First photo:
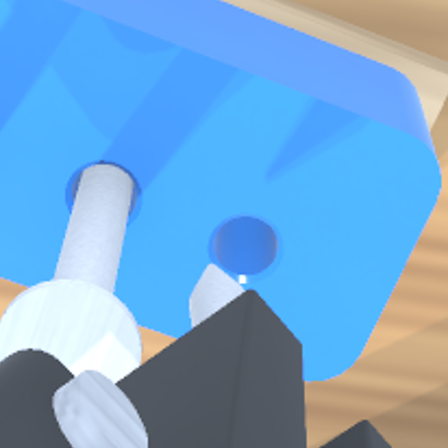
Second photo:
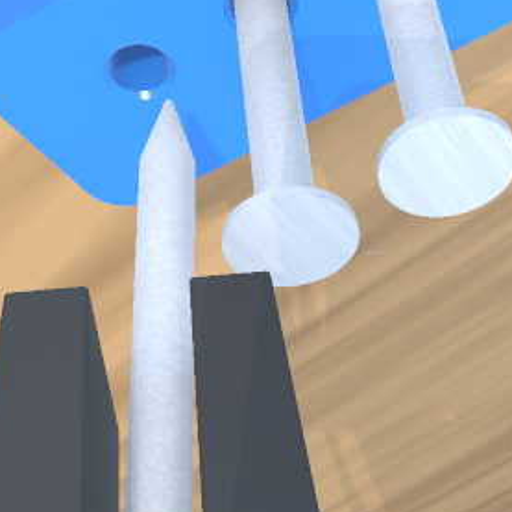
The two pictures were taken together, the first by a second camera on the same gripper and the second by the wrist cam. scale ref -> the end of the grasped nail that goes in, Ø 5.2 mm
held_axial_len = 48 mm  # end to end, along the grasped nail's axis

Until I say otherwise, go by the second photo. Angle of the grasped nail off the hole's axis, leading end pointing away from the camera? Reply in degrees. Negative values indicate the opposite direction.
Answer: -5
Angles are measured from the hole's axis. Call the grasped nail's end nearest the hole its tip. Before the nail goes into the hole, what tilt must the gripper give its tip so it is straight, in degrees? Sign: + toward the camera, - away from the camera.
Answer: -5°
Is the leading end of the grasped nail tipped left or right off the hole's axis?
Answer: Right
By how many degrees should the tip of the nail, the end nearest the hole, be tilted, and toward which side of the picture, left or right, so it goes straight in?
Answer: 3° to the left
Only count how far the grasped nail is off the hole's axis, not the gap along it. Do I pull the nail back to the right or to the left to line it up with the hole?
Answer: left
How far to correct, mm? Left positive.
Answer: 2.8 mm
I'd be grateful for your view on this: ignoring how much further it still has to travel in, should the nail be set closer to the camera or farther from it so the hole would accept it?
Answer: farther
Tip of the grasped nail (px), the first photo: (211, 267)
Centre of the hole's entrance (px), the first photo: (245, 248)
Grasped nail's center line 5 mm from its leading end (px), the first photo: (215, 289)
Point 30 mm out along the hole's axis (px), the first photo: (243, 401)
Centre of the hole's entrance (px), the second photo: (139, 72)
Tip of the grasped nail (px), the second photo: (168, 102)
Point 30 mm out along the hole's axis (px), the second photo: (145, 298)
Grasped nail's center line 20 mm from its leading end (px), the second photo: (164, 268)
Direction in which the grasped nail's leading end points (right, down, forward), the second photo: [-0.08, -0.80, 0.59]
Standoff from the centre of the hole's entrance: 6.9 mm
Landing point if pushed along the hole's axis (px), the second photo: (166, 57)
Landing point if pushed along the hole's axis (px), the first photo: (213, 237)
